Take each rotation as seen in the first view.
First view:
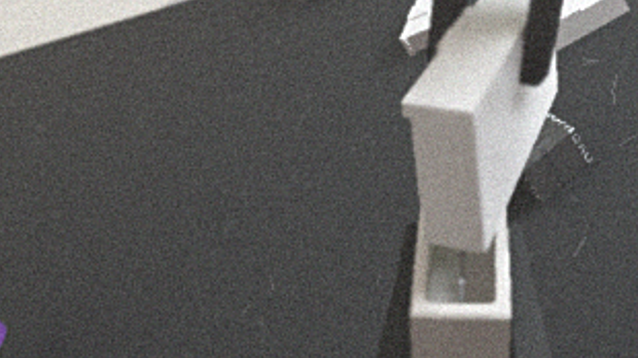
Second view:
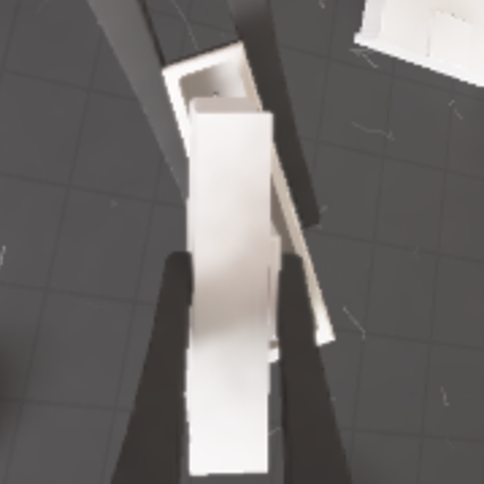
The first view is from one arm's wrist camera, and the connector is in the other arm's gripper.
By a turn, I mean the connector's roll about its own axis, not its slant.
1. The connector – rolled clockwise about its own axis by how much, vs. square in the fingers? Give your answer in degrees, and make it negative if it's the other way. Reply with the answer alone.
0.1
